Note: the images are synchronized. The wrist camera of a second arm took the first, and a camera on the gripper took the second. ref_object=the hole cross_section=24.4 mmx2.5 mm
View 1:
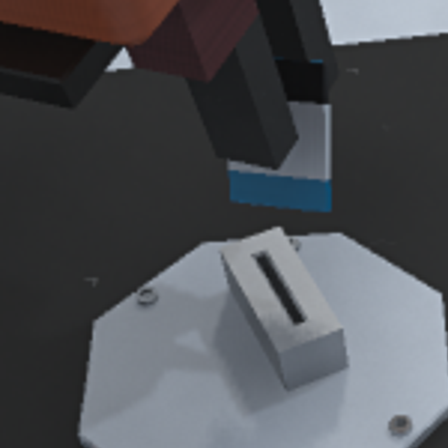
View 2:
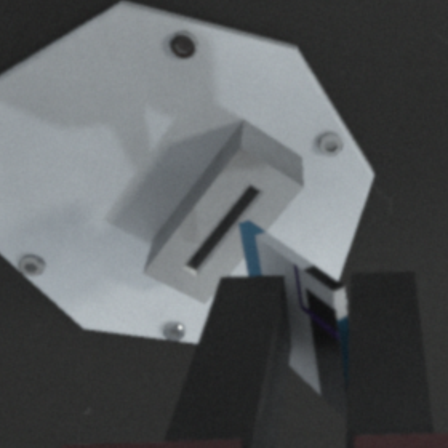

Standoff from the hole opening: 18 mm
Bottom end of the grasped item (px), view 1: (280, 206)

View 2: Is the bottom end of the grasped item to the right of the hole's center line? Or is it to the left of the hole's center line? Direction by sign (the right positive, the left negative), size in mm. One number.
7

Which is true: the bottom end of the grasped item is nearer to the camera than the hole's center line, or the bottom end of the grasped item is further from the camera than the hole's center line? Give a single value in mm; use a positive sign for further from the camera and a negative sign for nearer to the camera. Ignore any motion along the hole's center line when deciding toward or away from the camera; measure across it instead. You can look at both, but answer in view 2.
-2

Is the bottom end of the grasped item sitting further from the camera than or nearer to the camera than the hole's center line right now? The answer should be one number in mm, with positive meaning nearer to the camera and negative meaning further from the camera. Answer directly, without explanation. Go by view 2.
2
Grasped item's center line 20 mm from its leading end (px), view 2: (307, 324)

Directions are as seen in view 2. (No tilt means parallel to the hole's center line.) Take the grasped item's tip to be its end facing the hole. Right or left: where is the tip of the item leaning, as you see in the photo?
left

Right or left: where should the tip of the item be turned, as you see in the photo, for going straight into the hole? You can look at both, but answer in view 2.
right
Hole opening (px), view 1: (279, 286)
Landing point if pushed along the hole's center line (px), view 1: (291, 264)
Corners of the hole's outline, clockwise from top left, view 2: (249, 187), (260, 193), (195, 272), (185, 267)

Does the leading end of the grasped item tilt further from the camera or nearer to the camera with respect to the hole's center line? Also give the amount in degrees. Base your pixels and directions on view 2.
16° further

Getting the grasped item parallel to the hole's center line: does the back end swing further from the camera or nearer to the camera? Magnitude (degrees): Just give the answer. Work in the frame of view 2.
16° further
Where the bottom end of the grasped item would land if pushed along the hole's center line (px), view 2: (256, 225)

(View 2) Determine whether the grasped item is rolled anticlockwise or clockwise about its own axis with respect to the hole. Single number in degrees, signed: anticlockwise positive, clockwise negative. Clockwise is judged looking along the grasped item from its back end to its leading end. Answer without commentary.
41
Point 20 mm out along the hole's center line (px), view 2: (213, 290)
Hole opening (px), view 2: (221, 231)
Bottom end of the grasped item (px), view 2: (253, 279)

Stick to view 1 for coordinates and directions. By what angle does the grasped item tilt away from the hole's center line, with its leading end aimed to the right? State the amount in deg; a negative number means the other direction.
-9

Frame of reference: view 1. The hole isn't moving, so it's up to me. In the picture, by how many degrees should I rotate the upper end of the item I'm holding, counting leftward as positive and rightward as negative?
9°

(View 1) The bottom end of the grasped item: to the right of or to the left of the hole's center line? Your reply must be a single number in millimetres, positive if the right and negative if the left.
4

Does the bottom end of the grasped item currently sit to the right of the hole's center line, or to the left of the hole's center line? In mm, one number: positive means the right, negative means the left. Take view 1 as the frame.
4
